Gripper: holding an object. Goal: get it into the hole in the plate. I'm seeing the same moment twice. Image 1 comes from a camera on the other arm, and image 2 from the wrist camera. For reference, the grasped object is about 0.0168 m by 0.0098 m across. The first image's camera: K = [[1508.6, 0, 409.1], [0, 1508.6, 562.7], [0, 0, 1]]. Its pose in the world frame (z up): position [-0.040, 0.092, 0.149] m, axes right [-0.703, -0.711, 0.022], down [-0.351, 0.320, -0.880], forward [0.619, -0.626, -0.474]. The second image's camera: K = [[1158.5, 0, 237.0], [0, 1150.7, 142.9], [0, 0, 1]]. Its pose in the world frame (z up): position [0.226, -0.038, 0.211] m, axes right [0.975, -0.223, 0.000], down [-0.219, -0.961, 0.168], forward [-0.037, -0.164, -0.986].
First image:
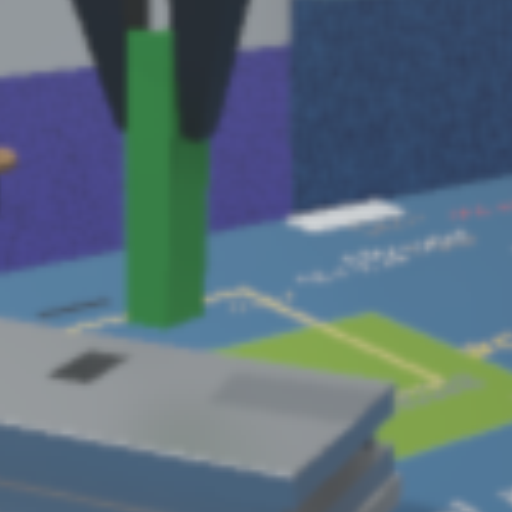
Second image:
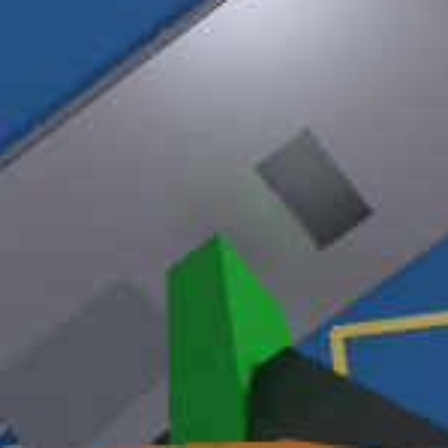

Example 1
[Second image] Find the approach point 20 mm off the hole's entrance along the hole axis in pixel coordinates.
(323, 219)
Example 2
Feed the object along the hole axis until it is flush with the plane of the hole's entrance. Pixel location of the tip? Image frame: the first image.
(168, 376)
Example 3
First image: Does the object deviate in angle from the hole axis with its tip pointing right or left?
left
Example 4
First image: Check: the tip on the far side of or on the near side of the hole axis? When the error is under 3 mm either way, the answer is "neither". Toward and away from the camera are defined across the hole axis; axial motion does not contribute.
near side
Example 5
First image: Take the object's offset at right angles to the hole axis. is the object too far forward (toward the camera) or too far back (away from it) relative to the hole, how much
too far forward, 8.4 mm
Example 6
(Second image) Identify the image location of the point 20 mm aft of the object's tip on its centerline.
(234, 349)
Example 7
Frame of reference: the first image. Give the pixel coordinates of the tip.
(165, 319)
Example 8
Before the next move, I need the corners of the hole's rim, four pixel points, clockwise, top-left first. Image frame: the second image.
(253, 167), (308, 127), (373, 213), (319, 252)
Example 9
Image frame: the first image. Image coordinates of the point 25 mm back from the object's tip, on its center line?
(167, 200)
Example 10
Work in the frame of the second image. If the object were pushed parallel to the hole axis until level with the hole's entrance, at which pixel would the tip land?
(227, 268)
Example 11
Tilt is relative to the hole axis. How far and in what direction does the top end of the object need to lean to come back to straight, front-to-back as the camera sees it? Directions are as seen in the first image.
6° toward the camera
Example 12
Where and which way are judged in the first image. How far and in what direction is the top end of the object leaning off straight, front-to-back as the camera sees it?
6° away from the camera
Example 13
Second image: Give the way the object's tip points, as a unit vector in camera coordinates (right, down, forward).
[-0.06, -0.27, 0.96]
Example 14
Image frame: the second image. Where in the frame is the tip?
(226, 291)
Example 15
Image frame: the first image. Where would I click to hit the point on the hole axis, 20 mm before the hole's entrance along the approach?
(80, 278)
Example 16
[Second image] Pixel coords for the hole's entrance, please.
(313, 190)
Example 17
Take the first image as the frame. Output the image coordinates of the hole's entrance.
(88, 366)
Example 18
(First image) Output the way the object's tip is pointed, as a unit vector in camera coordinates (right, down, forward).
[-0.08, 0.93, 0.37]
